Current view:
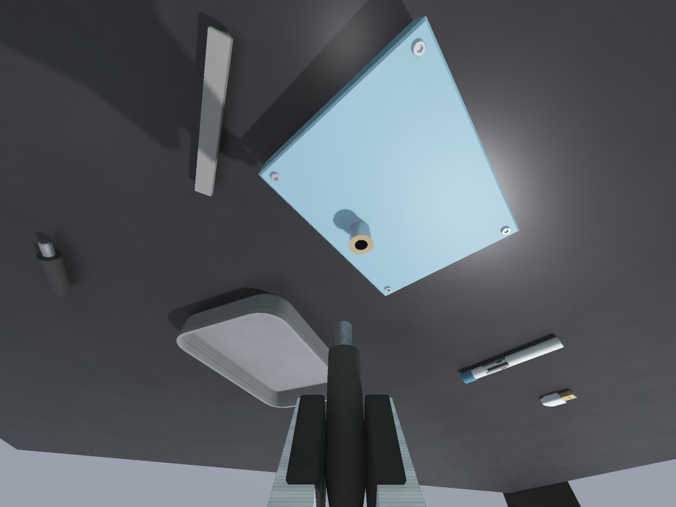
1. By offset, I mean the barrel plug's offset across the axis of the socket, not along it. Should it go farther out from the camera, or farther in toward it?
Farther in toward the camera, 6.4 mm.
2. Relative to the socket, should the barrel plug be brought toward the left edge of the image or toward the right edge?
It should be brought toward the right edge.
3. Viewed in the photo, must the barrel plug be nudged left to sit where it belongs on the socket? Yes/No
No
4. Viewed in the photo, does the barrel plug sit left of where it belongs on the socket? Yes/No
Yes
